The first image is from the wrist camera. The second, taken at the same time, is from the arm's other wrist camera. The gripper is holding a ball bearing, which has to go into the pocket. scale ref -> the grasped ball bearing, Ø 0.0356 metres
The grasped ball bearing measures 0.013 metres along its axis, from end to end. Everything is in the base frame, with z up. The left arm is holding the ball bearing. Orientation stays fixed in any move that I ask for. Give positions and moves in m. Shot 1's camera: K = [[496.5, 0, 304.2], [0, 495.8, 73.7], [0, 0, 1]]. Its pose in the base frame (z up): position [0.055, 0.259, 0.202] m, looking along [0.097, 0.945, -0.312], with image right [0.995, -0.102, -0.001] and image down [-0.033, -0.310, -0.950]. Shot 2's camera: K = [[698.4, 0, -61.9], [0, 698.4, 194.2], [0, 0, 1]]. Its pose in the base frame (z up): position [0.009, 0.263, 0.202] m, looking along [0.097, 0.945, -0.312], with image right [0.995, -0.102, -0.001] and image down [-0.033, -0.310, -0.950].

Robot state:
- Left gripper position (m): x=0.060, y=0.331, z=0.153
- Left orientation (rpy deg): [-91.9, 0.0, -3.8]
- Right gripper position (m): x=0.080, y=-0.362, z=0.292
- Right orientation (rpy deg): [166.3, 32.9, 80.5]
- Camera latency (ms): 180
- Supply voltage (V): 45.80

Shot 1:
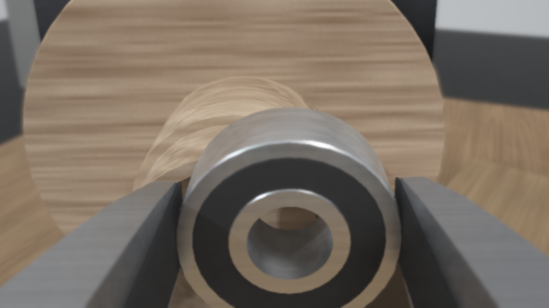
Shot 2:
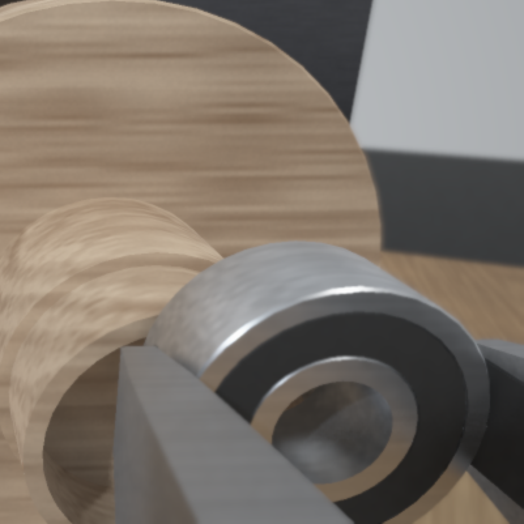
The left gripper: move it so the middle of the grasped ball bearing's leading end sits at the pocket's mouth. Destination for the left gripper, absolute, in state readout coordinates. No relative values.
x=0.049, y=0.333, z=0.141

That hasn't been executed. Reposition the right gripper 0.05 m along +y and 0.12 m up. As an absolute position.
x=0.080, y=-0.312, z=0.412

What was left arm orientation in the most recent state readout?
[-91.9, 0.0, -3.8]
